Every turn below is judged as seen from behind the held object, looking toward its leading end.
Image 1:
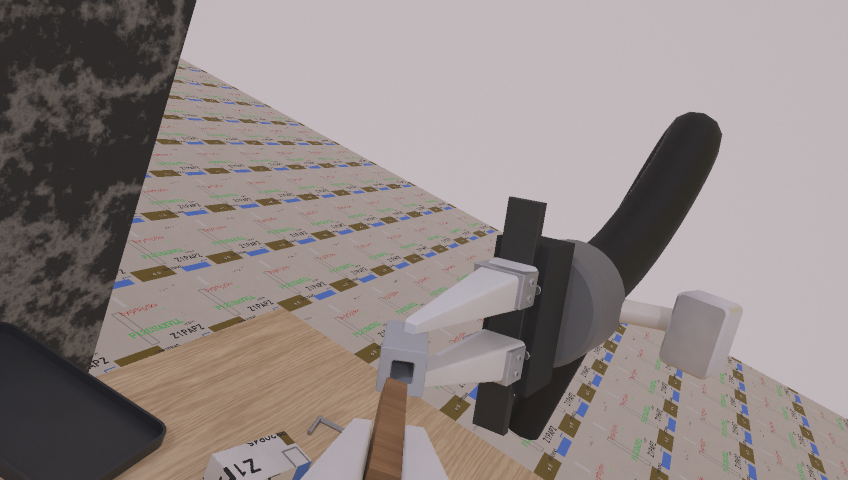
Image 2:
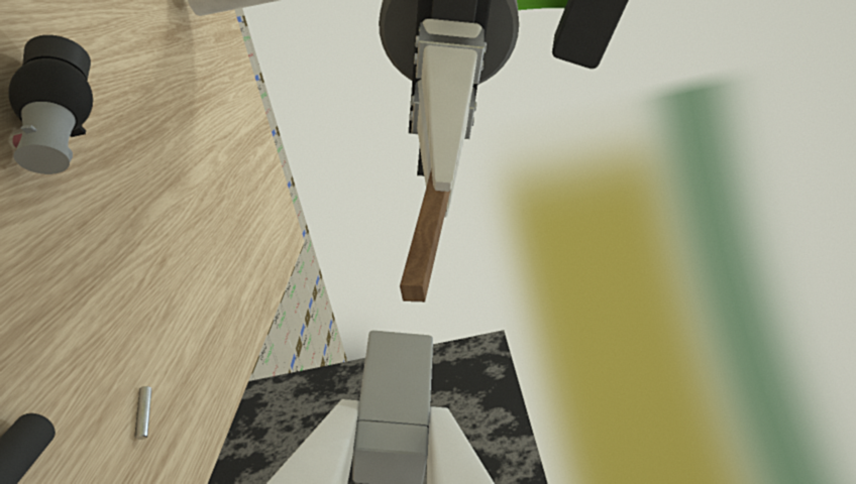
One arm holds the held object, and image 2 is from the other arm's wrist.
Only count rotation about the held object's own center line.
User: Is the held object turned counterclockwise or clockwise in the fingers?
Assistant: Clockwise
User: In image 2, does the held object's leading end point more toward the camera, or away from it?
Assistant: Toward
